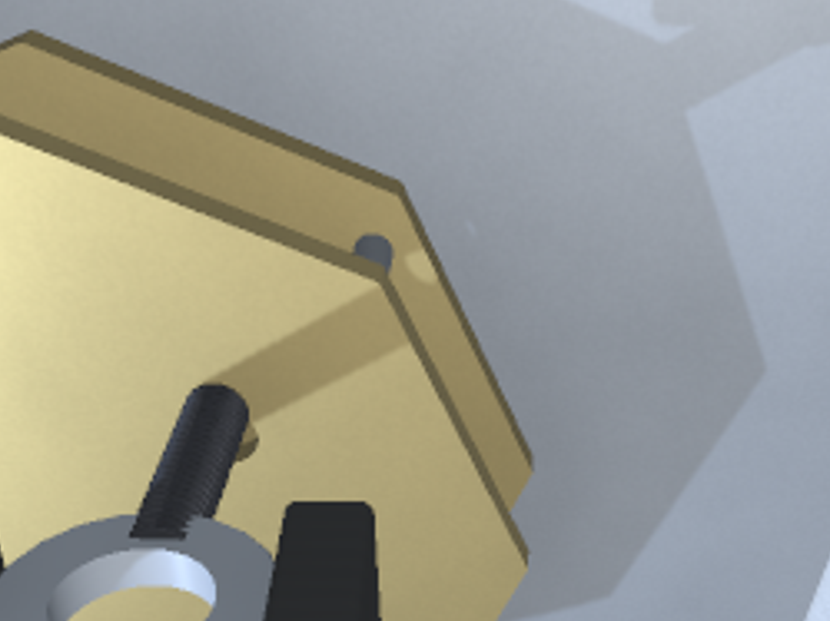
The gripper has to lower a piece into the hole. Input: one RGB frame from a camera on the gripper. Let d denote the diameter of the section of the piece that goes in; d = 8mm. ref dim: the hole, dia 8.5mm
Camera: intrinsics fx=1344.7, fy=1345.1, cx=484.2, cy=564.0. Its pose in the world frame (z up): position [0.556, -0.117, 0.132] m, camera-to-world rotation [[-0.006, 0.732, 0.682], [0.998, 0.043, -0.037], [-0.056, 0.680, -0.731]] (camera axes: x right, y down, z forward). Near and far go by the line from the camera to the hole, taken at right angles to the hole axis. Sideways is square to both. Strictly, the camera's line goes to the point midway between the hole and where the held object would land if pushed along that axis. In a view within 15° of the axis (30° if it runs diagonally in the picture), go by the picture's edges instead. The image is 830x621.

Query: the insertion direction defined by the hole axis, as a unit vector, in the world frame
[0.00, 0.00, -1.00]

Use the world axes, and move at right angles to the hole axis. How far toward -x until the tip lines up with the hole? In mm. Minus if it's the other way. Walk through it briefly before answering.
Move to the right ≈ 1.7 mm, along [0.37, 0.93, 0.00]
Move away from the viewer ≈ 3.9 mm, along [0.93, -0.37, 0.00]
x: 1.7 × 0.37 + 3.9 × 0.93 = 4.3 mm
So: -4.3

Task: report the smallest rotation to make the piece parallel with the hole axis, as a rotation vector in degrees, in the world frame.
[0, 4, 0]

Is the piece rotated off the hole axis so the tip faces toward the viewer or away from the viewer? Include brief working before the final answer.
Tip at x=217, y=409
30 mm back along its center line: x=156, y=566
If it were straight, that would be at x=159, y=582
The difference has a component of 14.2 px toward the viewer
At about 6.73 px/mm, that's 14.2 / 6.73 = 2.1 mm
Its back end leans asin(2.1 / 30) = 4° that way, so its tip points away from the viewer
So: Away

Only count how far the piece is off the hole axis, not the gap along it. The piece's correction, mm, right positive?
1.7 mm

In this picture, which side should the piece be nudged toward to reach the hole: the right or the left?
It should be nudged toward the right.

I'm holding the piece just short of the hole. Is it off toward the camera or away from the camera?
It's off toward the camera.

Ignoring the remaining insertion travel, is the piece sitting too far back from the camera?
No.

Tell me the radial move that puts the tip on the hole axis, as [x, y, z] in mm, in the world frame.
[4.2, 0.1, 0.0]

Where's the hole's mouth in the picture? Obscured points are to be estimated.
x=223, y=435

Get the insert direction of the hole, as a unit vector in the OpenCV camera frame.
[0.06, -0.68, 0.73]

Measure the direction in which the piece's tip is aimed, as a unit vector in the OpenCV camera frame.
[0.05, -0.62, 0.78]

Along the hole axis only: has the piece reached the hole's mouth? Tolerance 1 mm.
Yes

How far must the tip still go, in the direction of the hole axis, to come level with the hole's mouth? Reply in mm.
0.4 mm

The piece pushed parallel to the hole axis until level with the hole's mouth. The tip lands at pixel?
x=218, y=407
